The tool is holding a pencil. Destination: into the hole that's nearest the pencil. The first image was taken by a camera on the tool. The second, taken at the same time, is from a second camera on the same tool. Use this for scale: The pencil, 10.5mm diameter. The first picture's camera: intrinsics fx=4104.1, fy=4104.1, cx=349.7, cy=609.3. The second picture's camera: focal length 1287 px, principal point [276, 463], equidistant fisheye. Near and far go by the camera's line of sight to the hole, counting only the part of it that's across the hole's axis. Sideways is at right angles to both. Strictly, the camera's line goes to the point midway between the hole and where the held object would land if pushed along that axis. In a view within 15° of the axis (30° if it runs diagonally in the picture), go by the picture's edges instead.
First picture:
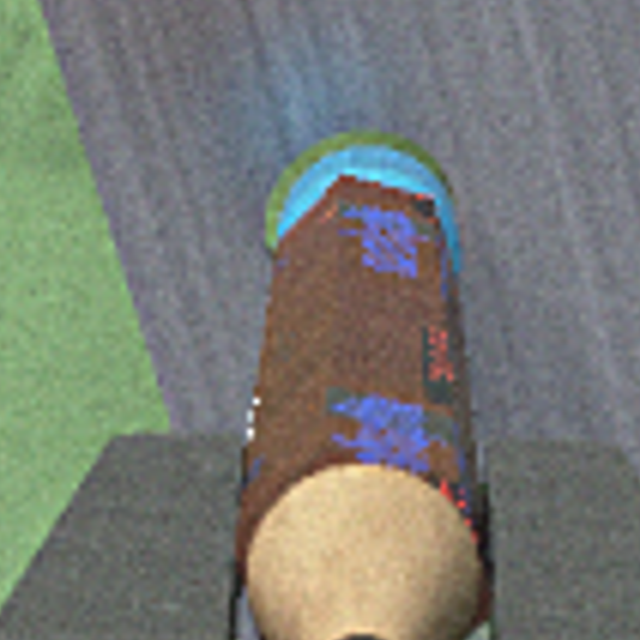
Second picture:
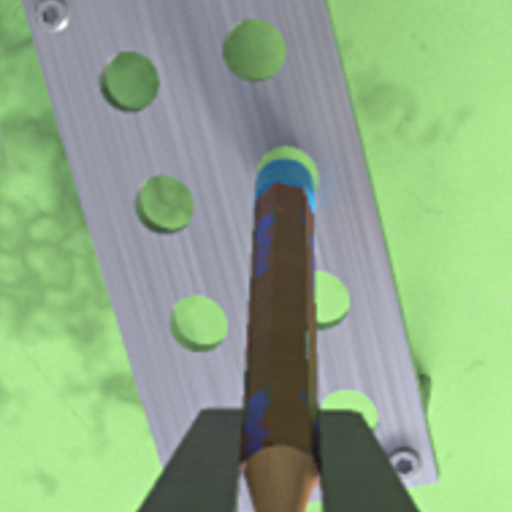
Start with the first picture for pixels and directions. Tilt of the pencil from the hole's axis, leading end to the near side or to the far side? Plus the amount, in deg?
Far side, 16 degrees
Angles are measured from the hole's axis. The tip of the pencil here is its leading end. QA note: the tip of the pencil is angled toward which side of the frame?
Right
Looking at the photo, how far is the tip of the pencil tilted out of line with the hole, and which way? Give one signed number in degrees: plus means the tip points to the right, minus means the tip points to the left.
4°
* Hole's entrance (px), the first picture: [360, 221]
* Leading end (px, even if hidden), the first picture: [368, 233]
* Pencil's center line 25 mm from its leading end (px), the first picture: [367, 309]
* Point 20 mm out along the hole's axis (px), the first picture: [420, 356]
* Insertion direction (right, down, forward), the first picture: [-0.16, -0.45, 0.88]
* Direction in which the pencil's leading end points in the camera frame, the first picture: [0.01, -0.25, 0.97]
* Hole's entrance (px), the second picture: [287, 177]
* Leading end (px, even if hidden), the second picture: [284, 182]
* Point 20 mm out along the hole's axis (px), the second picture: [266, 203]
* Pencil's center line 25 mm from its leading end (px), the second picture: [283, 248]
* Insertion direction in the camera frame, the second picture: [0.18, -0.42, 0.89]
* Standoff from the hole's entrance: 2.7 mm
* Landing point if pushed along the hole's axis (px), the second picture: [287, 179]
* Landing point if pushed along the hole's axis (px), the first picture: [360, 216]
